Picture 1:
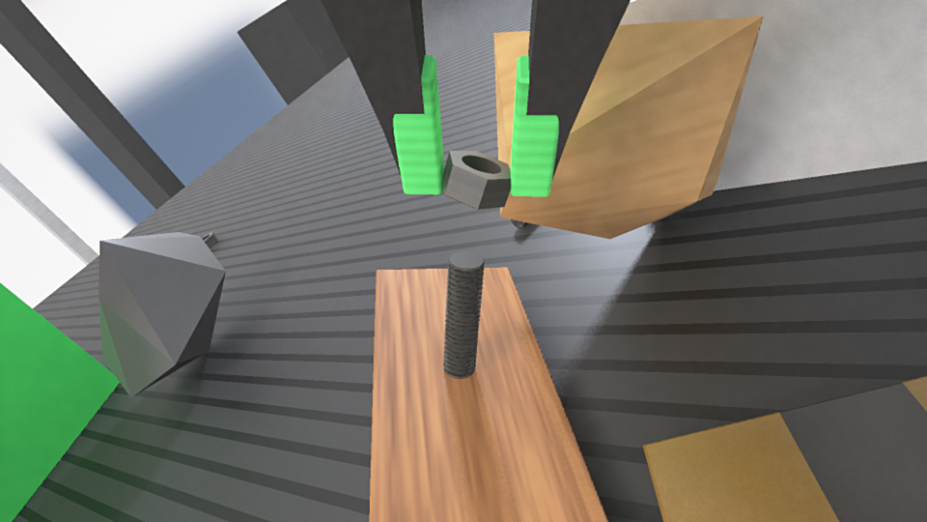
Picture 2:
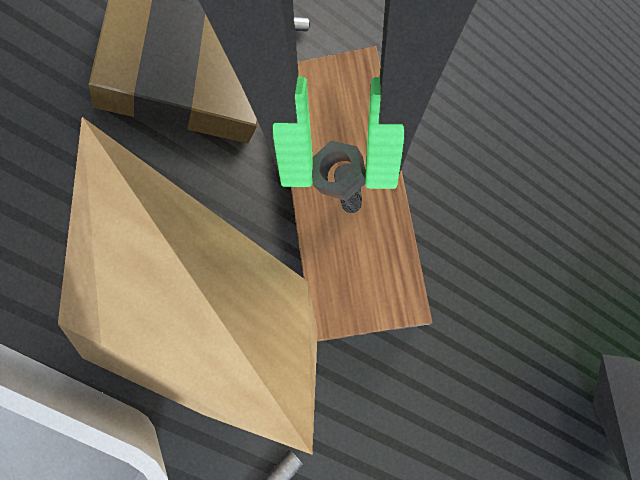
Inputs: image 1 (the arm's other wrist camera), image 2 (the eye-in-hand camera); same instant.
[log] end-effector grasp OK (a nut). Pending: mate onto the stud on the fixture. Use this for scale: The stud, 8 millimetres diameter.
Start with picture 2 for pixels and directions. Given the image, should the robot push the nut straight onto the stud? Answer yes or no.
No. Swing the nut's rear end 12° right and 3° to the near side, pivoting on its leading end. Shift the nut 1 mm right and 5 mm to the far side. Then guide it straight on.
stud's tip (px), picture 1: (466, 259)
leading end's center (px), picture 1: (472, 194)
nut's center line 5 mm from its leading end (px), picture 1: (479, 172)
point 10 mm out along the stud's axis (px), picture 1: (469, 217)
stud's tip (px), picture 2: (346, 175)
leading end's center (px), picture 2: (342, 175)
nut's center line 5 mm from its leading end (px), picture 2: (337, 168)
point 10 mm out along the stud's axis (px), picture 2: (344, 162)
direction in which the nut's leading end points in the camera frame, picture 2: [0.32, 0.21, 0.92]
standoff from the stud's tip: 13 mm
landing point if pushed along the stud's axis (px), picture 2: (345, 190)
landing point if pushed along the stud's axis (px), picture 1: (468, 248)
